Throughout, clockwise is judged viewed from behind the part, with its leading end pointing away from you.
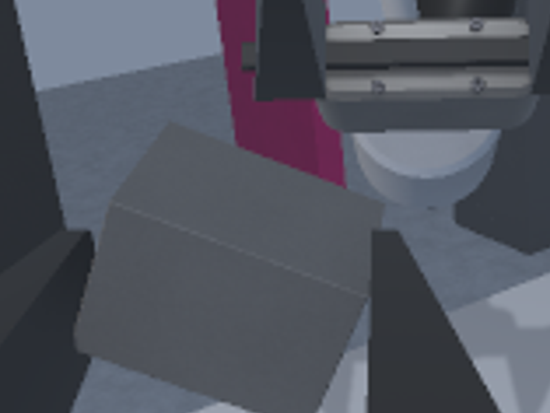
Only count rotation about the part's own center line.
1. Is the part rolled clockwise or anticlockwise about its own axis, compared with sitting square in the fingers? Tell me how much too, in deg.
21° clockwise
